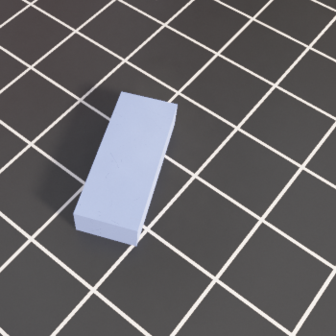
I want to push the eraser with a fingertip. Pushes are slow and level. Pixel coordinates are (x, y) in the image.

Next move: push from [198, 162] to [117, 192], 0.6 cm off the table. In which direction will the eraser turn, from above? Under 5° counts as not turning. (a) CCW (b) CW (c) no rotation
b
